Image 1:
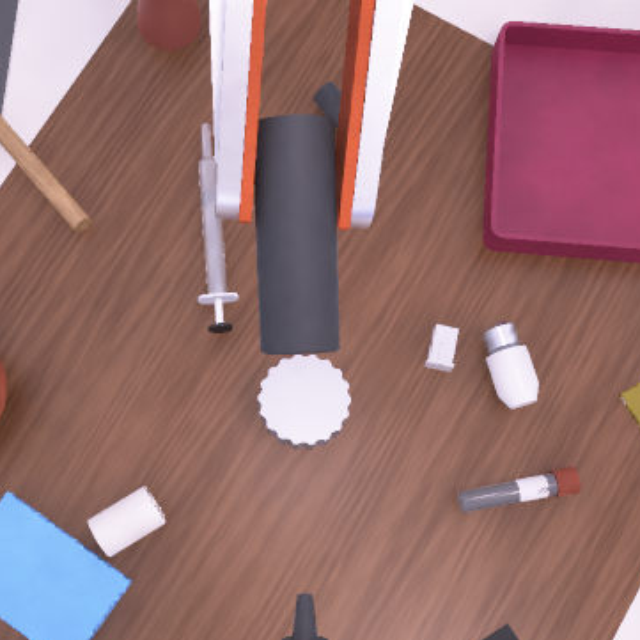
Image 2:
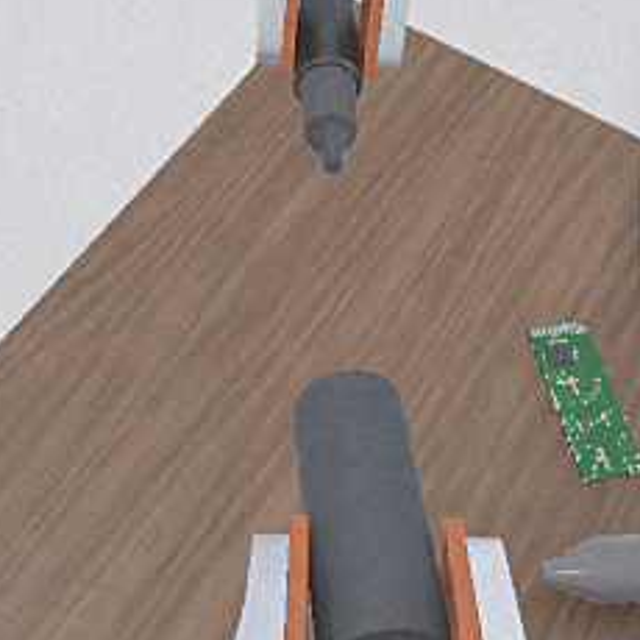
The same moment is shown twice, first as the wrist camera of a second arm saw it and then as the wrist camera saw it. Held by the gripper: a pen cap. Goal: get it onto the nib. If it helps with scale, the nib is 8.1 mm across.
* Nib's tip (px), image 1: (305, 594)
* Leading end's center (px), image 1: (300, 351)
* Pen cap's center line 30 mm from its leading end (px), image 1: (294, 156)
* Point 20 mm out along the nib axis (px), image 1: (304, 464)
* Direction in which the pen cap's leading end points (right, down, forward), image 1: [0.04, 0.99, 0.14]
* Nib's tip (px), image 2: (332, 167)
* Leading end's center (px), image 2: (348, 411)
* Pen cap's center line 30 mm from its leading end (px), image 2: (381, 631)
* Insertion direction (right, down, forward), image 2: [-0.04, -0.62, 0.78]
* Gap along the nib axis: 37.9 mm
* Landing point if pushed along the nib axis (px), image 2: (334, 187)
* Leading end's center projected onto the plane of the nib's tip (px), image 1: (300, 590)
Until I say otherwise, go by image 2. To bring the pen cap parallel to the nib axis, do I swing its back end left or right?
Left
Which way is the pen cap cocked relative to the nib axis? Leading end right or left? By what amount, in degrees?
Left, 4 degrees
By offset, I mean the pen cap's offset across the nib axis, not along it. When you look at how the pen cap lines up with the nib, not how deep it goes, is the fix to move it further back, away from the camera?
No
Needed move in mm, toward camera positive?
3.6 mm
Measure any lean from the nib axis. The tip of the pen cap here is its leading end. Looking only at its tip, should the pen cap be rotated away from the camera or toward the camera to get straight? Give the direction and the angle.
Toward the camera, 9°
